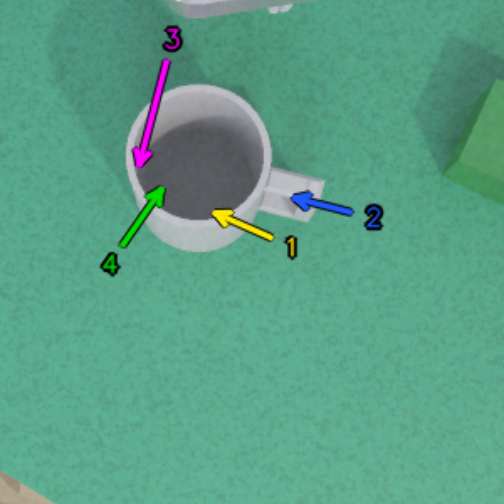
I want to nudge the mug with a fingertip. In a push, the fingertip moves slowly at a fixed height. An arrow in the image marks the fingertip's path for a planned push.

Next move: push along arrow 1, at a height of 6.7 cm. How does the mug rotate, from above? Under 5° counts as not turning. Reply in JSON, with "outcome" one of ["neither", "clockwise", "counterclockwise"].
{"outcome": "clockwise"}
